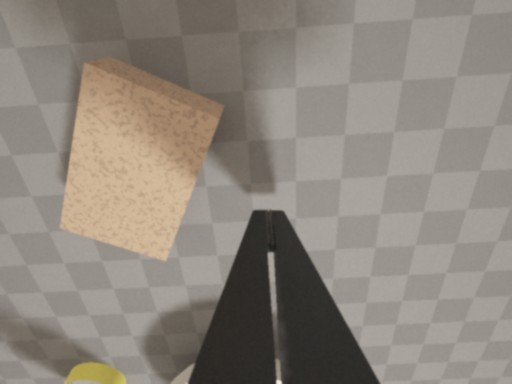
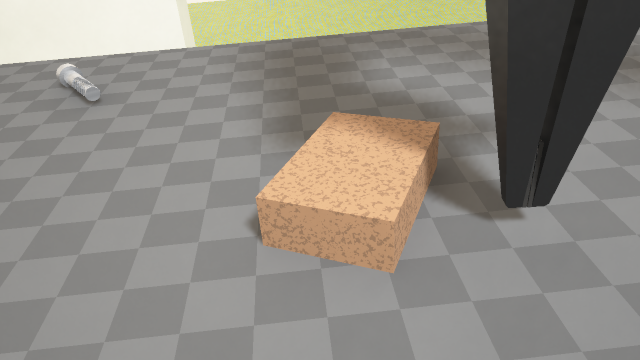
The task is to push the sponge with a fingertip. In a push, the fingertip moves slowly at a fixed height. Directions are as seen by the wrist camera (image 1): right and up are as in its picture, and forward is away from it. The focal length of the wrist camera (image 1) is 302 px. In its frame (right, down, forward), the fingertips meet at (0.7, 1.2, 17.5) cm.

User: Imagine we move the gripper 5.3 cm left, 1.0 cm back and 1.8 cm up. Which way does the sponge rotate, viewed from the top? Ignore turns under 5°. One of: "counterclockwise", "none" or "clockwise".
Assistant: none

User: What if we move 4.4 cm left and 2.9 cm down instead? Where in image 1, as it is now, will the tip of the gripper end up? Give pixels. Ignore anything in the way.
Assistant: (191, 263)

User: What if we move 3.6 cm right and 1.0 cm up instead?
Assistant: (329, 195)

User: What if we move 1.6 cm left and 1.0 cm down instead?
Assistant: (240, 229)

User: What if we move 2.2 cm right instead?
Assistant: (306, 213)

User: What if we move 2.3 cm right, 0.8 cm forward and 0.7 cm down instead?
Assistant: (305, 224)
